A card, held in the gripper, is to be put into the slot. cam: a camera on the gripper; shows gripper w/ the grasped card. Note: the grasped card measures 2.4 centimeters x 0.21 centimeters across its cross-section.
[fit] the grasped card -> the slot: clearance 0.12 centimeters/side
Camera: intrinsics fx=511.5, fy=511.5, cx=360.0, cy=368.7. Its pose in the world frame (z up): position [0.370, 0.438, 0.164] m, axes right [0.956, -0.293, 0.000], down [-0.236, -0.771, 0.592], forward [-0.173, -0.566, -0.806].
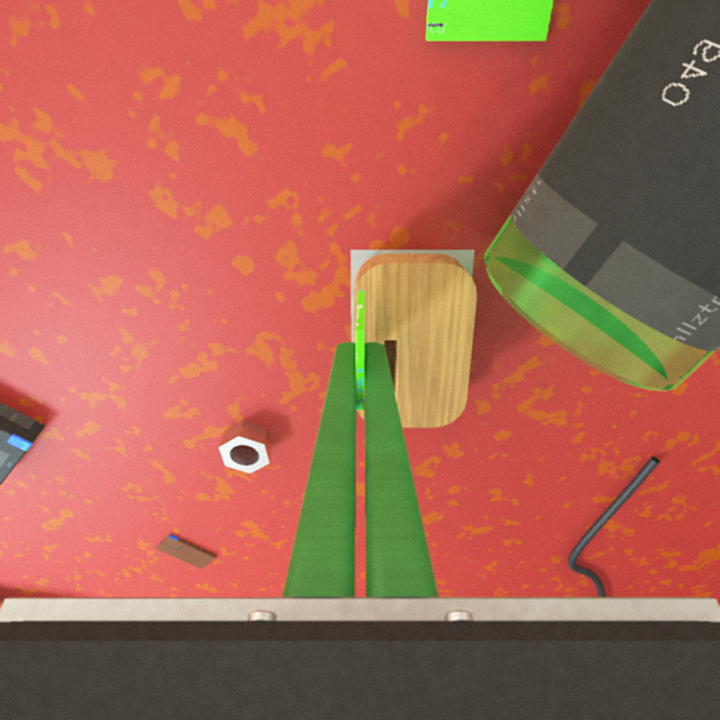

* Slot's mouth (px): [390, 375]
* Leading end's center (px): [361, 326]
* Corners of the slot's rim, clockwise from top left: [384, 340], [397, 340], [395, 409], [382, 409]
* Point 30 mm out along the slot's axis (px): [395, 419]
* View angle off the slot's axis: 25°
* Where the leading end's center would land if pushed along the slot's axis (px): [361, 321]

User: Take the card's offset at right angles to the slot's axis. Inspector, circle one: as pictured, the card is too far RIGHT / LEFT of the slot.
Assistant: Left

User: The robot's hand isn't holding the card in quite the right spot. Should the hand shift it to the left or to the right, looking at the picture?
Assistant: It should shift it to the right.

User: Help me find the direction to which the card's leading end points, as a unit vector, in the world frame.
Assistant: [-0.03, -0.15, -0.99]

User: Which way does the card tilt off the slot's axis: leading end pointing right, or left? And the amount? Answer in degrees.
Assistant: Right, 1°

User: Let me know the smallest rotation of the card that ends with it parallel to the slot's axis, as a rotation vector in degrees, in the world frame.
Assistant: [-3, 2, 0]

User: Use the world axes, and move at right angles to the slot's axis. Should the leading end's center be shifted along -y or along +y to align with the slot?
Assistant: -y

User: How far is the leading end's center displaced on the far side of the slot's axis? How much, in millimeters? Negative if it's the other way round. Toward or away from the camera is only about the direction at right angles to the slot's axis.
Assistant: -20.5

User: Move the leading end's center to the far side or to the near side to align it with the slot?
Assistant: Far side

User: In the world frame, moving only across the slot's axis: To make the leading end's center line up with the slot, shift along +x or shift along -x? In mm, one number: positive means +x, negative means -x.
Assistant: 3.8

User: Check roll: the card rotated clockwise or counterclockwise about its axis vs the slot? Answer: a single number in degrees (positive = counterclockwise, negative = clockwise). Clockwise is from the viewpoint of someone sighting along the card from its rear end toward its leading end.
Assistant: 0

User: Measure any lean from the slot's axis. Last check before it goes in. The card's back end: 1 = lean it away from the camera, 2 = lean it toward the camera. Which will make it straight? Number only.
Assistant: 2

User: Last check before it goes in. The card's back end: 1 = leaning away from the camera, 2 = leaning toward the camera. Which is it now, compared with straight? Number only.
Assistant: 1
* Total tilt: 3°
